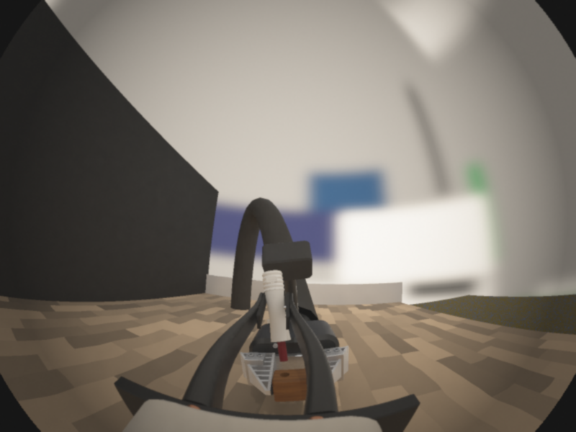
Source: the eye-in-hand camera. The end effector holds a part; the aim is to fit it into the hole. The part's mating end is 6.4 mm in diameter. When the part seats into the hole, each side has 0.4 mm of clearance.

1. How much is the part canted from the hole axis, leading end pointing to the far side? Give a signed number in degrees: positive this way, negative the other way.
-15.3
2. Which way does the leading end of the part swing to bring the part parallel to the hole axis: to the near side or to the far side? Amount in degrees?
15.3 deg to the far side
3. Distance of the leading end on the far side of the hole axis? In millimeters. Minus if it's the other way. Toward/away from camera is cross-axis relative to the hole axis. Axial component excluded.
6.5
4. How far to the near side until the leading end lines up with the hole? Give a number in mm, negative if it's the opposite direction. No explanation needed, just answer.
6.5
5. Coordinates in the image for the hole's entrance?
[284, 374]
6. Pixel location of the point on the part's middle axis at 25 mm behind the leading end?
[279, 331]
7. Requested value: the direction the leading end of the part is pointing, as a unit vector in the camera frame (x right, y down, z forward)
[0.14, 0.86, -0.49]
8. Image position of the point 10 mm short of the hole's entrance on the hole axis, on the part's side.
[283, 363]
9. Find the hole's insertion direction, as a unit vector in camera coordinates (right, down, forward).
[0.07, 0.96, -0.25]
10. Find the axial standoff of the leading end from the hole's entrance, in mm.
9.3
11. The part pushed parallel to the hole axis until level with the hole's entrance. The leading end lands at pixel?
[284, 370]
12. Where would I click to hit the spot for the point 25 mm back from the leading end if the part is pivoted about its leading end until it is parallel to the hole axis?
[281, 332]
